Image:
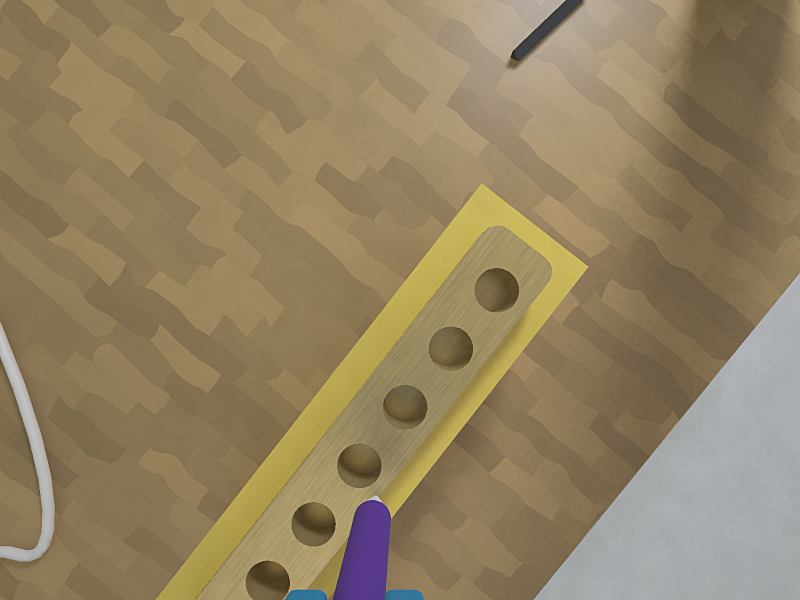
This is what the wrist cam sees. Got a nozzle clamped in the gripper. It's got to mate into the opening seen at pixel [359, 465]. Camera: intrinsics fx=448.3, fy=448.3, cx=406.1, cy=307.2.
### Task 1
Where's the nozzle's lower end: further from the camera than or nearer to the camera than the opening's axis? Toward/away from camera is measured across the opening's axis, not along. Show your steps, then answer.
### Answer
Tip at (375, 498), opening at (359, 465)
Gap along the axis ≈ 1.8 mm
Pushed straight in, it lands at (376, 496)
Its miss has a component of 26.2 px further from the camera
Scale that way ≈ 2.56 px/mm
Offset = 26.2 / 2.56 = 10.2 mm
So: Further

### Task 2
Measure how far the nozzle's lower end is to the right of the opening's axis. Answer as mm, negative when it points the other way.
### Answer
9.0

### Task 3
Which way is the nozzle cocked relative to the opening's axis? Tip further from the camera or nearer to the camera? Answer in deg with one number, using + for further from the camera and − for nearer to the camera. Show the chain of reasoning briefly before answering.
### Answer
Tip at (375, 498)
50 mm back along its center line: (363, 575)
If it were straight, that would be at (363, 575)
The difference has a component of 0.0 px nearer to the camera
At about 3.64 px/mm, that's 0.0 / 3.64 = 0.0 mm
Its tail end leans asin(0.0 / 50) = 0° that way
So: 0

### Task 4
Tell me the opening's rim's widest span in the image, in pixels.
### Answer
44 px

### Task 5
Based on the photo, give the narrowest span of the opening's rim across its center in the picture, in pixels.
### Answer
44 px

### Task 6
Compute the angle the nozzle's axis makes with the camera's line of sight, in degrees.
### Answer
23°

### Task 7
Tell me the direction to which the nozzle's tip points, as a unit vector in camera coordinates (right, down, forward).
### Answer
[0.00, 0.00, 1.00]

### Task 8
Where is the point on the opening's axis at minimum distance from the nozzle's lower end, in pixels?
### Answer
(358, 467)
